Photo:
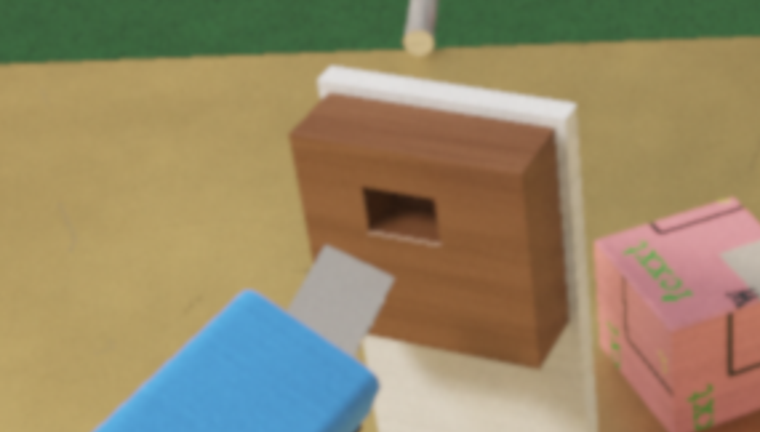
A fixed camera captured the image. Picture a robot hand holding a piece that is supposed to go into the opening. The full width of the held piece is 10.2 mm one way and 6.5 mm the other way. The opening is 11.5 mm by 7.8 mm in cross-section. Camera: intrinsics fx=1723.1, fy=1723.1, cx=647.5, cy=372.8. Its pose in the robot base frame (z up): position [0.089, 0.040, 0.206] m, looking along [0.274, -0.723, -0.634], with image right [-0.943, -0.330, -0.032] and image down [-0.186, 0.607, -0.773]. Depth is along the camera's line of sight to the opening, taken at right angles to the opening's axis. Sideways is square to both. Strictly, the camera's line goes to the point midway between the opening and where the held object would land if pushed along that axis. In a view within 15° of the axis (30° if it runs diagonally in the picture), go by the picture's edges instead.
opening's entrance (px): (401, 216)
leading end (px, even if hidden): (354, 274)
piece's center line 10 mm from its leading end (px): (329, 320)
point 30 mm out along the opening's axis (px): (302, 339)
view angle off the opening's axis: 44°
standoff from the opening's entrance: 15.7 mm
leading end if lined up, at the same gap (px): (351, 277)
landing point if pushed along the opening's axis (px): (404, 212)
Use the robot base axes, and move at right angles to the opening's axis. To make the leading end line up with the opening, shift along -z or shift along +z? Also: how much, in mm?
0.7 mm -z
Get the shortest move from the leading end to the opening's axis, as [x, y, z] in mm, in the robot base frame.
[0.6, 0.0, -0.7]
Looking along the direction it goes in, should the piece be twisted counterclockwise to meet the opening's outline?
Yes.
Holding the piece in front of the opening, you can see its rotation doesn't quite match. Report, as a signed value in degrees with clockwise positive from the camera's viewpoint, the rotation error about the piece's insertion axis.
+26 degrees
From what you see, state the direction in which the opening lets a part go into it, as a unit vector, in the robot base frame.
[0.00, -1.00, 0.00]
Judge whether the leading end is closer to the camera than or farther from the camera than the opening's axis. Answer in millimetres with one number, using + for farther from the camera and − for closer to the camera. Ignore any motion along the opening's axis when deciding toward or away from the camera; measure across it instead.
-0.9
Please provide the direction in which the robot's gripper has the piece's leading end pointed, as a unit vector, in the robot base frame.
[0.13, -0.99, 0.03]
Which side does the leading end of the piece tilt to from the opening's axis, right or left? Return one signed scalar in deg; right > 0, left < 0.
-7
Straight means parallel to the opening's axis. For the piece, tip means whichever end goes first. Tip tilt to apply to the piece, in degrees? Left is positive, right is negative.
-7°
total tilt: 7°
